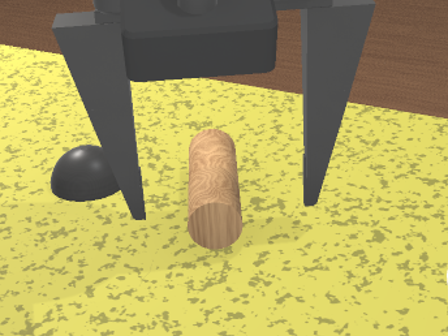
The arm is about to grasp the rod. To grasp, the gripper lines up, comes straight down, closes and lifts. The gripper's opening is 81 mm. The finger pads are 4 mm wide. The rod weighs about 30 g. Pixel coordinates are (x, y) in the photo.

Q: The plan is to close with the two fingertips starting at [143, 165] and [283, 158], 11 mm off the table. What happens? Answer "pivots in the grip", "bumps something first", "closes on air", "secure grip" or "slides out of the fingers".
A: secure grip
